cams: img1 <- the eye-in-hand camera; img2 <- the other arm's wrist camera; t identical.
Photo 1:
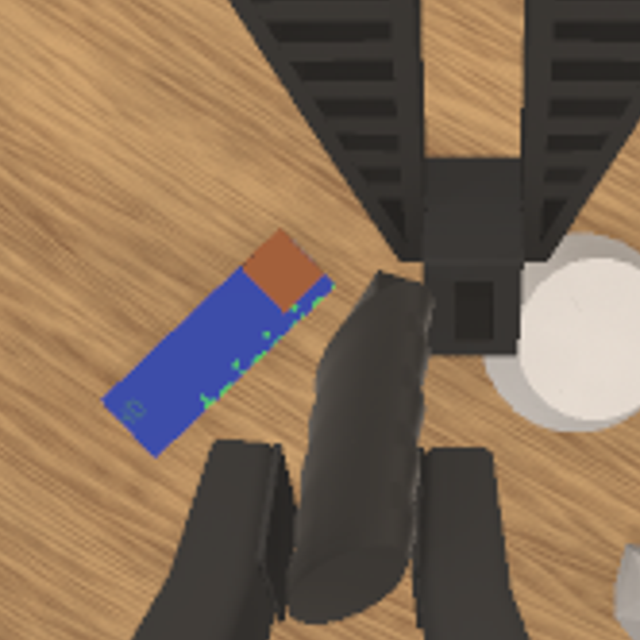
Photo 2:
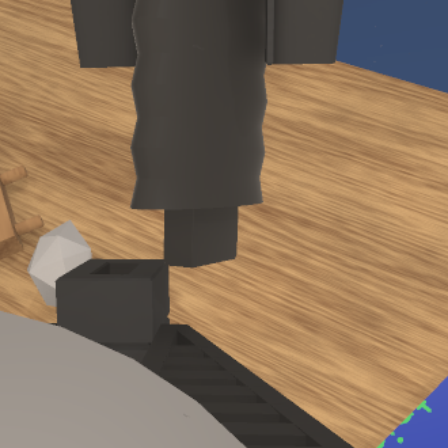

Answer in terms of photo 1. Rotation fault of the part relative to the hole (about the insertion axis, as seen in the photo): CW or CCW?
CW
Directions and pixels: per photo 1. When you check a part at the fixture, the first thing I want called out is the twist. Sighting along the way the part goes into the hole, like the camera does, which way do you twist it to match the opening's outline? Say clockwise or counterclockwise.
counterclockwise
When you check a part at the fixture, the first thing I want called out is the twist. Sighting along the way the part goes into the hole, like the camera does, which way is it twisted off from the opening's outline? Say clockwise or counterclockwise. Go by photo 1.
clockwise
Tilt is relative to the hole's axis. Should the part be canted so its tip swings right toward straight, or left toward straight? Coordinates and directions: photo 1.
Left
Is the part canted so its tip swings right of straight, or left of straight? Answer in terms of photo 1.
Right
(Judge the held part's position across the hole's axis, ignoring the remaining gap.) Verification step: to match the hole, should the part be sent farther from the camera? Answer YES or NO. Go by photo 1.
YES
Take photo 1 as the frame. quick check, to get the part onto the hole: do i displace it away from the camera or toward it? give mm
away from the camera, 5 mm
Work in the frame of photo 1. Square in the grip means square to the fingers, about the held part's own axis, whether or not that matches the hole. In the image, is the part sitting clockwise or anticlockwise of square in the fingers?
clockwise
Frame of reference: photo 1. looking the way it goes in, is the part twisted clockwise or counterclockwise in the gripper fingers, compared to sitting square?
clockwise
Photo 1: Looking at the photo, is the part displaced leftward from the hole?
Yes
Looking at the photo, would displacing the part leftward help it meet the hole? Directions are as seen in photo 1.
No
